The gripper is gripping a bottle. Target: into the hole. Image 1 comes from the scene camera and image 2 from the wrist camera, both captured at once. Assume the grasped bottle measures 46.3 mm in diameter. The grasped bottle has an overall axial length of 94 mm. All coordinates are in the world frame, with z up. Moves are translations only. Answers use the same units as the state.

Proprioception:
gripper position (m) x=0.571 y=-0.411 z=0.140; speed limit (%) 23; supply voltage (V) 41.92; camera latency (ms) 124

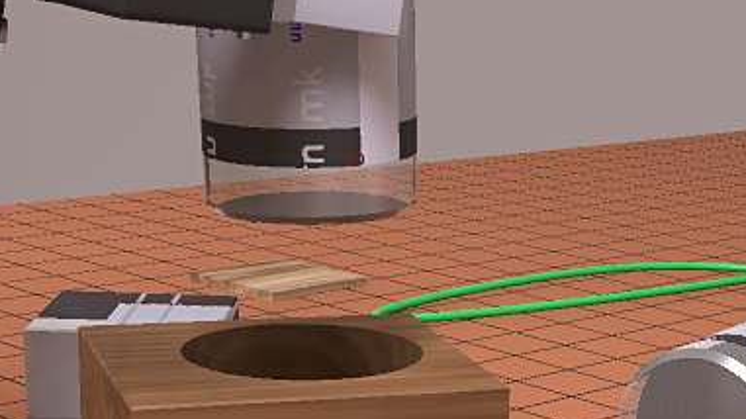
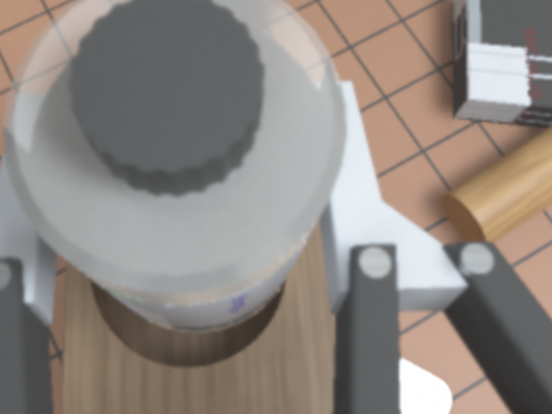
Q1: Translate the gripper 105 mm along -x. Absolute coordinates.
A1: x=0.466 y=-0.411 z=0.140
